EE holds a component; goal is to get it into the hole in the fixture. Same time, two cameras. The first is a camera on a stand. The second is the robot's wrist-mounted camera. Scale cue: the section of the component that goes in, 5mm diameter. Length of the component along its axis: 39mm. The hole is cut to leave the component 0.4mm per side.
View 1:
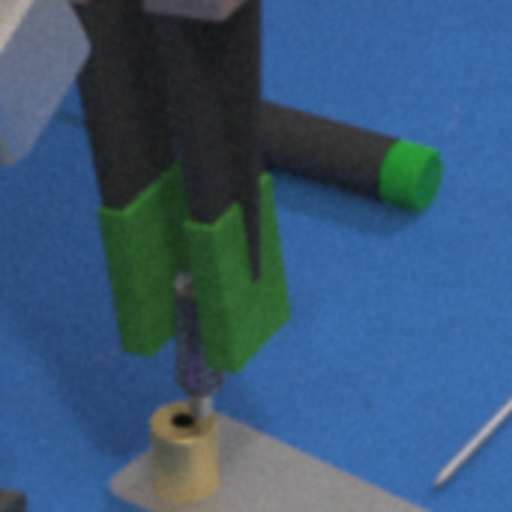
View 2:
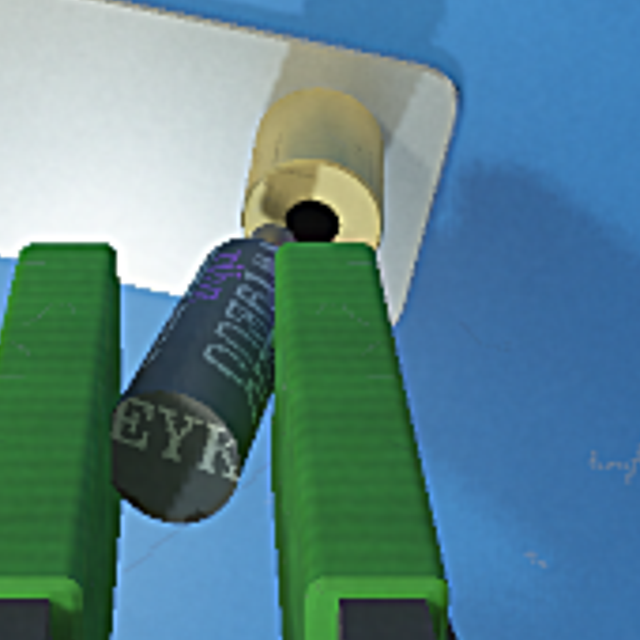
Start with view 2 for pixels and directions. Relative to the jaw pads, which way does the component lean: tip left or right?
Right

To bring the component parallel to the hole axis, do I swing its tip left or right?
Left

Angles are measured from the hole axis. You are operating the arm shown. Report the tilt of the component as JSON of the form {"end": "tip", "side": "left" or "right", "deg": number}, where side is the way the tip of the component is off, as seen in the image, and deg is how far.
{"end": "tip", "side": "right", "deg": 8}

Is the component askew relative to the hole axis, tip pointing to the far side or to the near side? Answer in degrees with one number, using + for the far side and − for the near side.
8

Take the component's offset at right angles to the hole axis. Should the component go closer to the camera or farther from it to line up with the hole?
Closer

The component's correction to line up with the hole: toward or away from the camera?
Toward
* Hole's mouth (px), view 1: [183, 420]
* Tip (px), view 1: [200, 411]
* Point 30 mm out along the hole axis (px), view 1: [178, 307]
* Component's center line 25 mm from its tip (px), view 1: [199, 332]
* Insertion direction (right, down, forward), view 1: [0.01, 0.85, 0.53]
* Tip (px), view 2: [272, 246]
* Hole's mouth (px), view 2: [311, 224]
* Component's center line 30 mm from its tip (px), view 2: [200, 395]
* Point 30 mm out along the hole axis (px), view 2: [294, 419]
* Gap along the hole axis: 3 mm
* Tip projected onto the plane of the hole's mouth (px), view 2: [275, 230]
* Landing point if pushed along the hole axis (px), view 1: [200, 422]

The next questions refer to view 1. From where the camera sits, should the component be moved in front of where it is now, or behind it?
behind

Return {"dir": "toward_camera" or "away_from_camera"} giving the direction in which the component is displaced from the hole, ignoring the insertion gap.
{"dir": "toward_camera"}

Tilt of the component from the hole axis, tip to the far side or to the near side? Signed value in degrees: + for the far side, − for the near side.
11

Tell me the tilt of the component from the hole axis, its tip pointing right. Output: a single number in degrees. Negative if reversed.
-1
